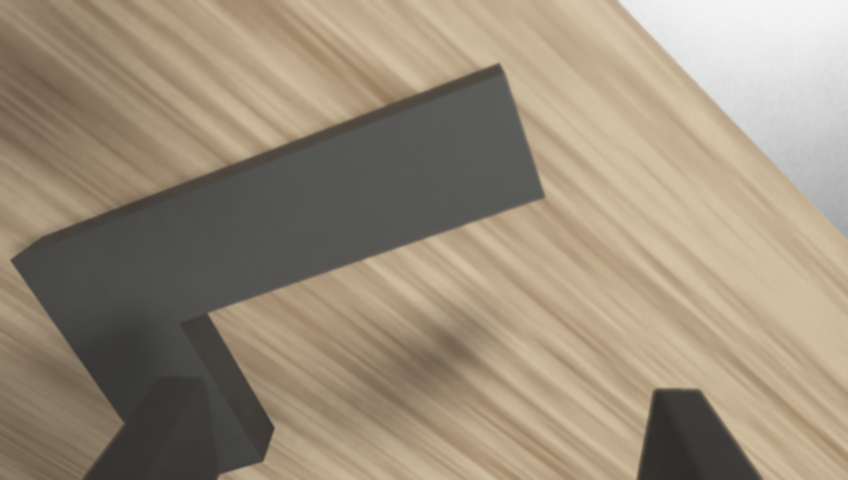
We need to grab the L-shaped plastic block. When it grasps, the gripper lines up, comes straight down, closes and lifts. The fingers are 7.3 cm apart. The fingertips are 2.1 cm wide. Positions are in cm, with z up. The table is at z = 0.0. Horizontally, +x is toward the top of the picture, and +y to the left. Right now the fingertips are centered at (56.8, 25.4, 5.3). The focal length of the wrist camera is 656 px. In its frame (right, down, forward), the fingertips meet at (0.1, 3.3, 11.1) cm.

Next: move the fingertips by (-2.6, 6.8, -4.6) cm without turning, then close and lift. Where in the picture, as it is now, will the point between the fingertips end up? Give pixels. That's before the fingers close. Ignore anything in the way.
(160, 389)

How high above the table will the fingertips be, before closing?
0.8 cm

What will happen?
It's held firmly, and lifts cleanly.
